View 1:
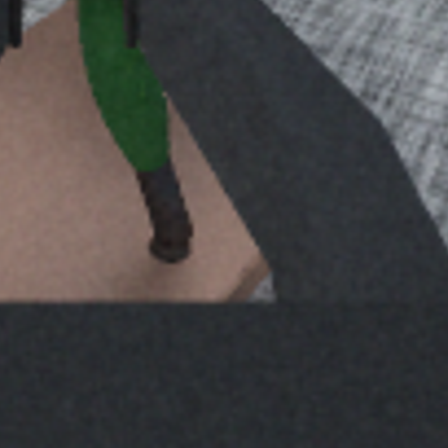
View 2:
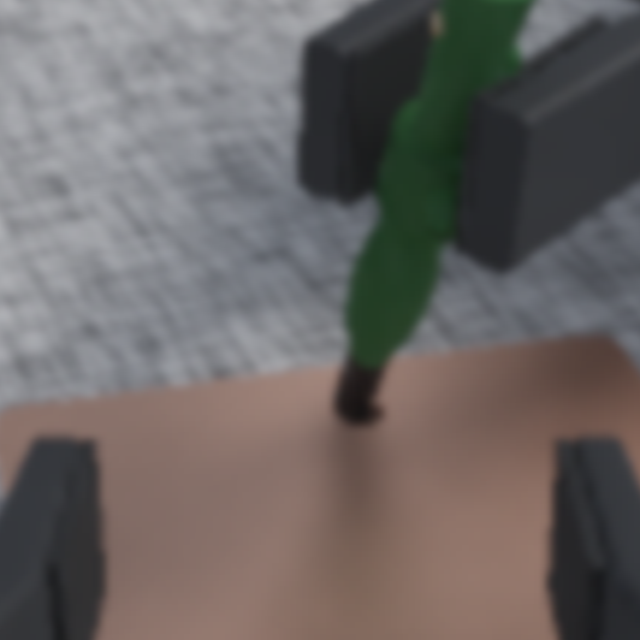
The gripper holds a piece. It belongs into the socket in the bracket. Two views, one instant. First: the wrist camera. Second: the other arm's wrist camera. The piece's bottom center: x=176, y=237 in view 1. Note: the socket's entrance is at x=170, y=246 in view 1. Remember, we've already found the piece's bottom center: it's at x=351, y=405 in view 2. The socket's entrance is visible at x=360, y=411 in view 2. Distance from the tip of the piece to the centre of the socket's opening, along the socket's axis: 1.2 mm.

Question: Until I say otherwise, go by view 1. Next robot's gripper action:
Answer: Swing the piece's top 18.2 degrees right and 9.8 degrees closer to the camera, pivoting on its bottom. Shift the piece 0.9 mm left and 1.0 mm closer to the camera. Then guide it straight in.
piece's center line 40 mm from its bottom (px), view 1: x=104, y=16
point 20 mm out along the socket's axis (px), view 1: x=174, y=149
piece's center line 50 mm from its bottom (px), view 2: x=427, y=180
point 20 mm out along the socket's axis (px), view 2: x=368, y=295
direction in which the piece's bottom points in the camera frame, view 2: [-0.17, 0.52, 0.84]
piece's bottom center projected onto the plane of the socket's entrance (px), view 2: x=350, y=411
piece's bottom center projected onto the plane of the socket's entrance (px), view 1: x=175, y=242

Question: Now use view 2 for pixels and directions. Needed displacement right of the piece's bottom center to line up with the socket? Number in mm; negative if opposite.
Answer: 1.3

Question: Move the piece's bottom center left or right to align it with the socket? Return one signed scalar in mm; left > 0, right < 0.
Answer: -1.3
